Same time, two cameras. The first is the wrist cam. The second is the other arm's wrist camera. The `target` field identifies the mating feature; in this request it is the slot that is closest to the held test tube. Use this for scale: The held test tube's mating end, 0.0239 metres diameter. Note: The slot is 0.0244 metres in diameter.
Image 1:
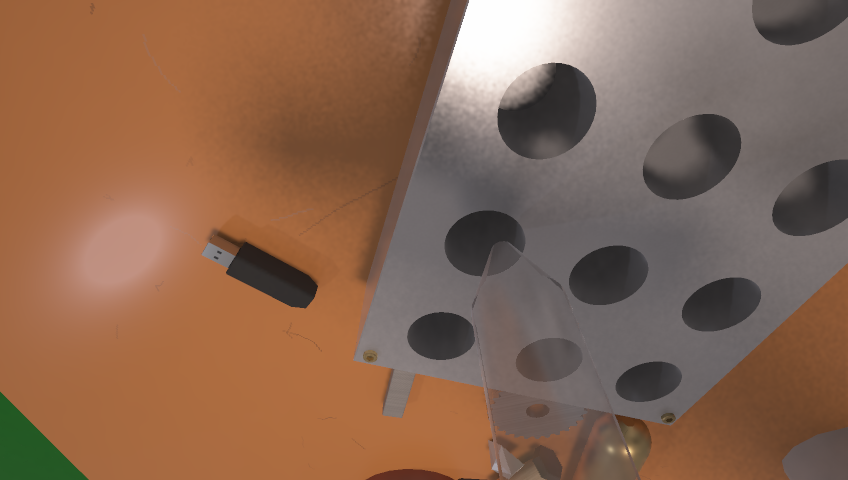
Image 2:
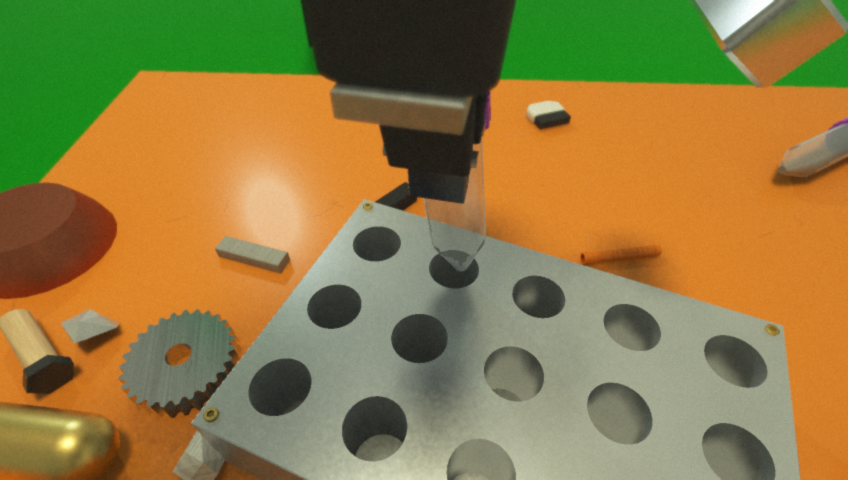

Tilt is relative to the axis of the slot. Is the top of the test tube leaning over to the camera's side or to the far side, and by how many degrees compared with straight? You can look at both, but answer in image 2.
To the camera's side, 3.7 degrees.
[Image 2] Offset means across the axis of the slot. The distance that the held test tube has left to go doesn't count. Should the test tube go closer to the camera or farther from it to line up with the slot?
Farther
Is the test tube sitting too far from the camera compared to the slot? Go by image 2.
No
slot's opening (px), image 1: [484, 245]
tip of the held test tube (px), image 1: [501, 248]
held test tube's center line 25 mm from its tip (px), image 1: [521, 318]
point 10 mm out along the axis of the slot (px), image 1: [488, 265]
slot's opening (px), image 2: [454, 268]
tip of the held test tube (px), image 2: [461, 266]
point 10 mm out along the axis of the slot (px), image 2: [455, 254]
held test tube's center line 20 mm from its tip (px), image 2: [458, 238]
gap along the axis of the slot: 6.8 mm
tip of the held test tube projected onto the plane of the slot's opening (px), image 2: [460, 275]
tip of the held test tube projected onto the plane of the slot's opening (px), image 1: [498, 235]
